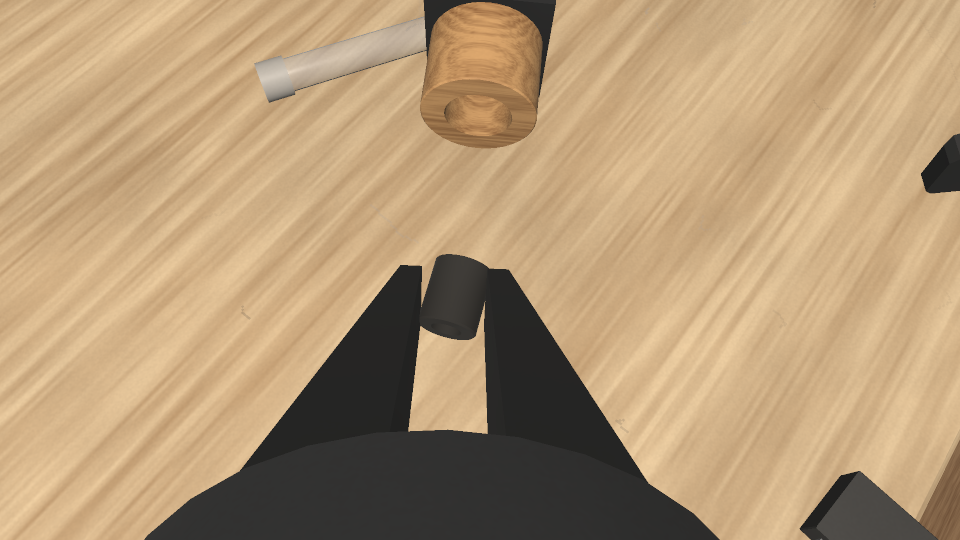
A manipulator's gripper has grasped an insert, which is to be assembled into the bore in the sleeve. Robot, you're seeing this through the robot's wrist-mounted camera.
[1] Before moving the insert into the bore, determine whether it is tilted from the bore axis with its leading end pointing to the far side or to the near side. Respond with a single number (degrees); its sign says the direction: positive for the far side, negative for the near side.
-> -1
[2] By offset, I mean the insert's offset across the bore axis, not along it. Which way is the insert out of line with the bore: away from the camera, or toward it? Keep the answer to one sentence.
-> It is out of line away from the camera.
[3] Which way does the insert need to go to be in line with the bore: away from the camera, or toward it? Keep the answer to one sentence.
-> It needs to go toward the camera.
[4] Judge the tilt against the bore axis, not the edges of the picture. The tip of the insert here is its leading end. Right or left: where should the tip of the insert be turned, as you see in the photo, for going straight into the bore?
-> left
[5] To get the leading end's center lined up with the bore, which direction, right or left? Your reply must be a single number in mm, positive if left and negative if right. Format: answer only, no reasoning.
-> 0.9
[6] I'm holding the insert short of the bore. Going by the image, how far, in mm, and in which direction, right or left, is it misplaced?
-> 0.9 mm, right
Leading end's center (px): (463, 267)
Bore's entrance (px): (478, 116)
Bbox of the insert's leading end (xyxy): [435, 254, 492, 280]
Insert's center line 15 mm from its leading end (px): (447, 323)
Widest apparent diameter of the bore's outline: 68 px
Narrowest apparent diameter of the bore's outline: 40 px
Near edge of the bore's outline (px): (480, 95)
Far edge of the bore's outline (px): (475, 135)
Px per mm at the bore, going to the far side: 2.2
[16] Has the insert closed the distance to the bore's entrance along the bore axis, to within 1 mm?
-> No
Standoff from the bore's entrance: 44.5 mm
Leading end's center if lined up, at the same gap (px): (460, 265)
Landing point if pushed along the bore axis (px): (481, 118)
